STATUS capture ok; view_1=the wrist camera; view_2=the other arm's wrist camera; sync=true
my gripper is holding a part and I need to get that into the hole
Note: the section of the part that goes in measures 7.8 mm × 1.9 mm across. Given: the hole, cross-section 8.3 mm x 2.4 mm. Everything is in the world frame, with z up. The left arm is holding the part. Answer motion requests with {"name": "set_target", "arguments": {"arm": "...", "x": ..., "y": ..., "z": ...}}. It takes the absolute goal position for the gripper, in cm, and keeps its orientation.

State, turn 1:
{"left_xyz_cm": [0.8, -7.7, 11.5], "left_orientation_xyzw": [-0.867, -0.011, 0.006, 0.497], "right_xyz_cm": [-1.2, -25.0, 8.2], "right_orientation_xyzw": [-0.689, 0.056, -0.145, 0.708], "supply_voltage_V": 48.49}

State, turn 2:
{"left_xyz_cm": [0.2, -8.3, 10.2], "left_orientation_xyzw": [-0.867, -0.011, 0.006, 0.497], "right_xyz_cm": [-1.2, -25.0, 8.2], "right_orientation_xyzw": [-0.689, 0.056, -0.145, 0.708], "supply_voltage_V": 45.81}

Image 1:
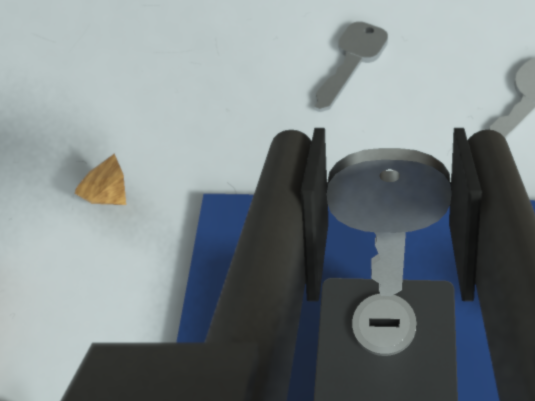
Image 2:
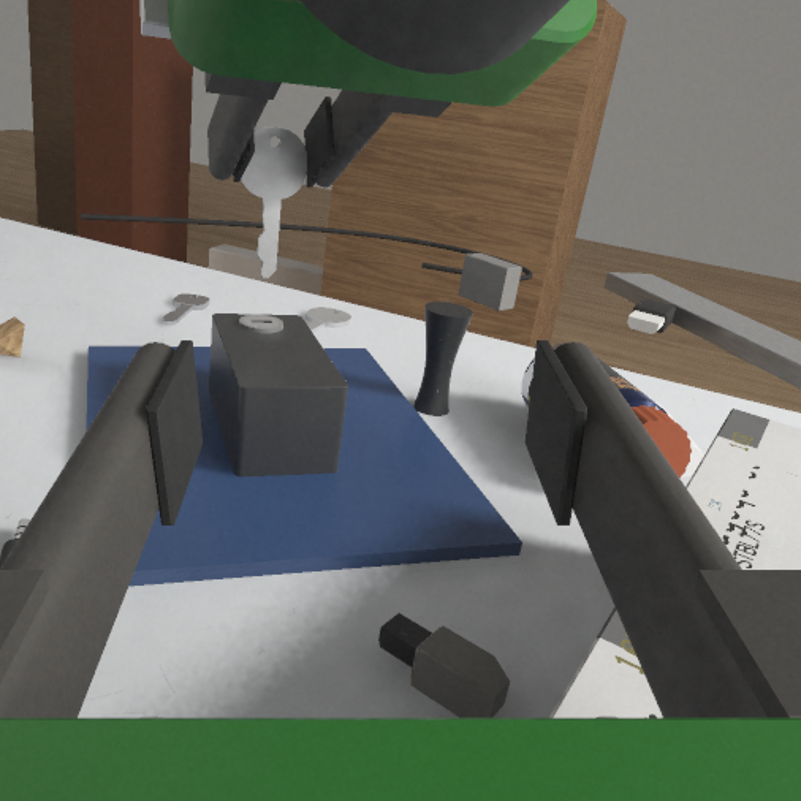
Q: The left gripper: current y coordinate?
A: -8.3
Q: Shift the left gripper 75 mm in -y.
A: {"name": "set_target", "arguments": {"arm": "left", "x": 0.2, "y": -15.8, "z": 10.2}}
